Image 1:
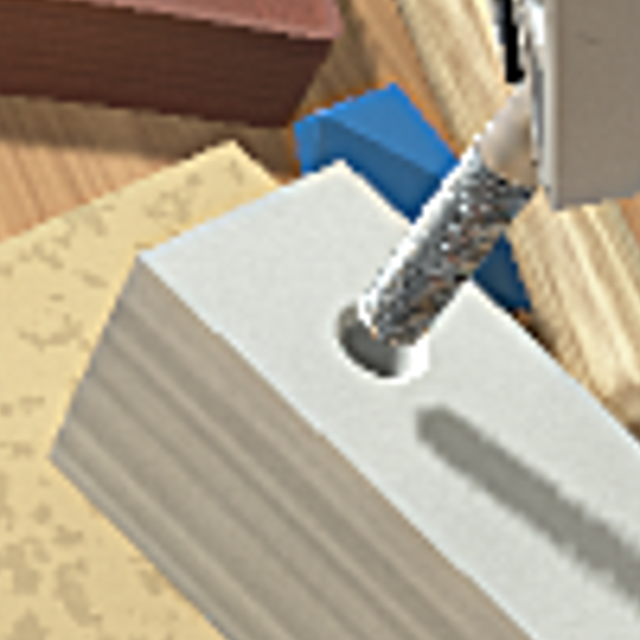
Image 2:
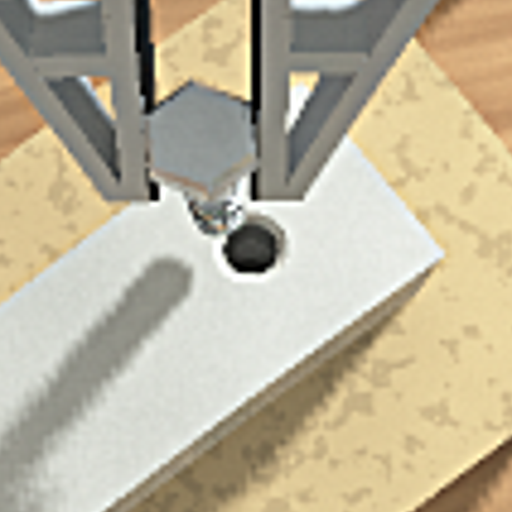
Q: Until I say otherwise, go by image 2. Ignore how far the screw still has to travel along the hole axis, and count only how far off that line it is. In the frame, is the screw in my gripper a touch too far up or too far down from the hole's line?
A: up
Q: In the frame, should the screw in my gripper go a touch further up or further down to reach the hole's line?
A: down
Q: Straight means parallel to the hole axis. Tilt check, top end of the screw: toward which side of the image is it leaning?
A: Left
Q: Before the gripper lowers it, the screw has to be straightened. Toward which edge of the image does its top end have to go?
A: Right
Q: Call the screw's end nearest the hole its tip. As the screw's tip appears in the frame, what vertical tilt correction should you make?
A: Tip tilted down
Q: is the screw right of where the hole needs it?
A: no
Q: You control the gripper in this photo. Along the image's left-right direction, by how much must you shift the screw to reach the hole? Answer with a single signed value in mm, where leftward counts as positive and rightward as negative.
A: -3.6 mm
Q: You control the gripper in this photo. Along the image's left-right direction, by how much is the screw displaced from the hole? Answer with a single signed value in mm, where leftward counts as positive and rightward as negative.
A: +3.6 mm
